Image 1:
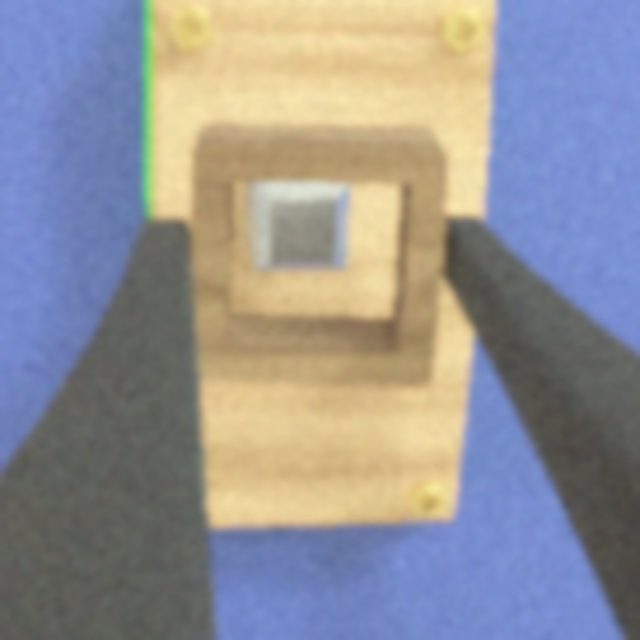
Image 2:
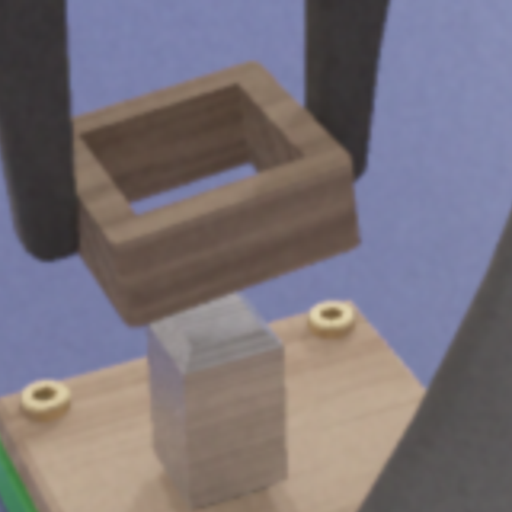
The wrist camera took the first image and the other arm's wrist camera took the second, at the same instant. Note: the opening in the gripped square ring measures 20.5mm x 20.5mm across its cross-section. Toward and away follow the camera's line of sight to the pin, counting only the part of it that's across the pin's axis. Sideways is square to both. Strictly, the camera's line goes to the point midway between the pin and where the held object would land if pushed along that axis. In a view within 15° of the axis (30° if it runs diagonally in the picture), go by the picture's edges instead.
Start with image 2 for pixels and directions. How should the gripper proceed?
Tilt the gripped square ring's rear end 5.6° to the right, pivoting on its leading end. Then slide it straight on.
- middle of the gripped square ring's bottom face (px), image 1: (314, 238)
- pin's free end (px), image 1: (303, 231)
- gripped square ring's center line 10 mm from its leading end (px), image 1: (316, 264)
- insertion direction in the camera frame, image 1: [0.01, -0.25, 0.97]
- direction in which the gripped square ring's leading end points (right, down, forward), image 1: [0.11, -0.24, 0.96]
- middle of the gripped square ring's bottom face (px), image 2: (203, 229)
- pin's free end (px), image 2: (213, 318)
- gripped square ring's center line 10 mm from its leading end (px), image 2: (191, 157)
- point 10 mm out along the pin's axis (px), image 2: (210, 247)
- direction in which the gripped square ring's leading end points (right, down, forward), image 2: [0.08, 0.89, 0.45]
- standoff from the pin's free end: 11.0 mm
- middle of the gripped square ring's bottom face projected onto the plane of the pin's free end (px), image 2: (206, 307)
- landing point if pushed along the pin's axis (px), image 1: (304, 212)

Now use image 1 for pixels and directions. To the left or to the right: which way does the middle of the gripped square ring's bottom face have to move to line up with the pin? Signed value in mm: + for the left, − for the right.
1.1
